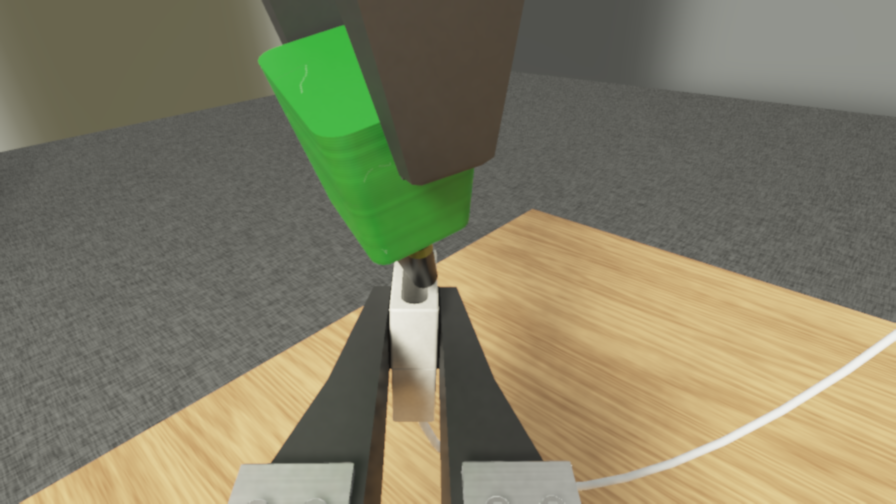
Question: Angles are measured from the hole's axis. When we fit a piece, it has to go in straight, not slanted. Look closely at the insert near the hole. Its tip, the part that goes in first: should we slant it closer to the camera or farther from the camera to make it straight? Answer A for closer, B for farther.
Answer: A

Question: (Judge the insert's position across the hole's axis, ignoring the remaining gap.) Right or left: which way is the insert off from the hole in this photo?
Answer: It's off to the left.

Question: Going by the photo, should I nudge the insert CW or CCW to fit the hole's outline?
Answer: Nudge it 28° CW.

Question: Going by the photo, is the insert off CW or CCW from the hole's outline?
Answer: It's off 28° CCW.

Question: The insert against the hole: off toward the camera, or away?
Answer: away

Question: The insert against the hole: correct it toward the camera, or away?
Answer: toward the camera

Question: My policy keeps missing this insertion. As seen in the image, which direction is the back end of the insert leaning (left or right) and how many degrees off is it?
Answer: Left, 9 degrees

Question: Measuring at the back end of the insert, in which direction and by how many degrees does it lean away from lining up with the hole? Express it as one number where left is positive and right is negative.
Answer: +9°

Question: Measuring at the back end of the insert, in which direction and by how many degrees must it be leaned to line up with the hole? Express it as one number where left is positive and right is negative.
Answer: -9°
